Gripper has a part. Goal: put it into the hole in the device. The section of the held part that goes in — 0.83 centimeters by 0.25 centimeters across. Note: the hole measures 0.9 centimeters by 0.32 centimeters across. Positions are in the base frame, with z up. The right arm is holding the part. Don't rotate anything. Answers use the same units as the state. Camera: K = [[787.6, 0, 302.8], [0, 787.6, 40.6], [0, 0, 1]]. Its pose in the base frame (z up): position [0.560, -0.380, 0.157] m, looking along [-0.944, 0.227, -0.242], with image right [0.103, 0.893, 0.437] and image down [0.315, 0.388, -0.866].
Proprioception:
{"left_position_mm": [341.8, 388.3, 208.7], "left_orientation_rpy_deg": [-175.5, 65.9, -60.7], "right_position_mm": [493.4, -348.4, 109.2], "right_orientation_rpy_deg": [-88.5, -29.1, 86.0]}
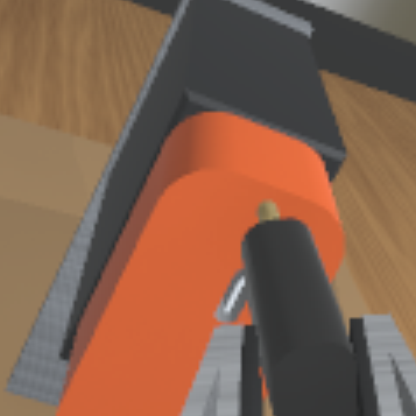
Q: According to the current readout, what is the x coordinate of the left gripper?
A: 341.8 mm
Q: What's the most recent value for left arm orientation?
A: [-175.5, 65.9, -60.7]
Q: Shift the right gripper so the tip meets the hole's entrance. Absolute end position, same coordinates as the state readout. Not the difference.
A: [493.1, -347.8, 98.2]
